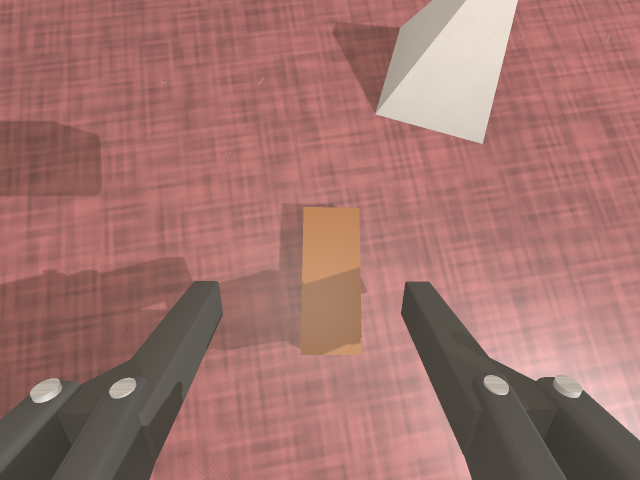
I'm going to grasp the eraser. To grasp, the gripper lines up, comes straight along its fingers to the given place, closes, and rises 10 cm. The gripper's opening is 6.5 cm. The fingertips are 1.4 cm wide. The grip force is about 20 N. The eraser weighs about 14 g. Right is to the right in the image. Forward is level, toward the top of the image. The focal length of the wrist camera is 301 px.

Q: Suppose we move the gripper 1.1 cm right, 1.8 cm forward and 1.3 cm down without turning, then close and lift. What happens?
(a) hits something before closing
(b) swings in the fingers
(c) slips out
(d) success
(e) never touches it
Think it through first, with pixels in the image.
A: Open fingertips: (261, 254) and (418, 255)
Their height above the table: 1.1 cm
Way in: clear.
The fingers overlap it by 0.7 cm from their tips.
Width at the pads: 2.3 cm
Once gripped, the pads press on it head-on.
Weight: about 14 g
Center of mass: (330, 278)
The pads can hold that.
Answer: d
